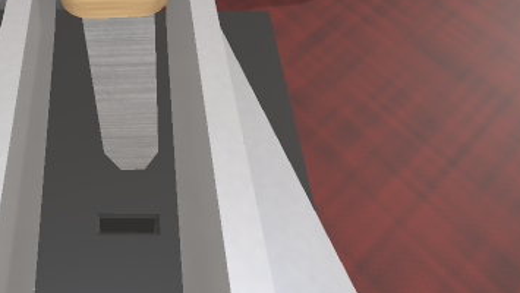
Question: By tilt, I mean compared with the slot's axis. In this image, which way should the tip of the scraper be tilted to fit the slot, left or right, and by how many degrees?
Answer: Left, 4 degrees

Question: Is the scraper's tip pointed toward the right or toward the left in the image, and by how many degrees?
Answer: Toward the right, 4°

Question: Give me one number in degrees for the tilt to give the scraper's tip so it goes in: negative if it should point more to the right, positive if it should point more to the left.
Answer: +4°

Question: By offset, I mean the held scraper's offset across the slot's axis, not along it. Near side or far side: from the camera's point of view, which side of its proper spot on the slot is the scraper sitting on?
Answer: Far side

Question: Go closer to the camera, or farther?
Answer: Closer.
